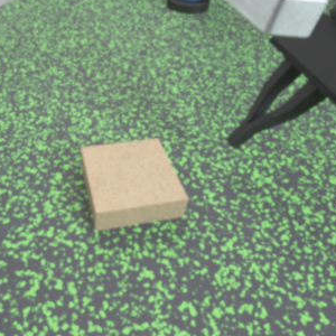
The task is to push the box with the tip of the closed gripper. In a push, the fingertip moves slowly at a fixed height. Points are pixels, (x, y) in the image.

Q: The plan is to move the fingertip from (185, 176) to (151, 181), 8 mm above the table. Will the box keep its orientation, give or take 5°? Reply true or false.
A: true
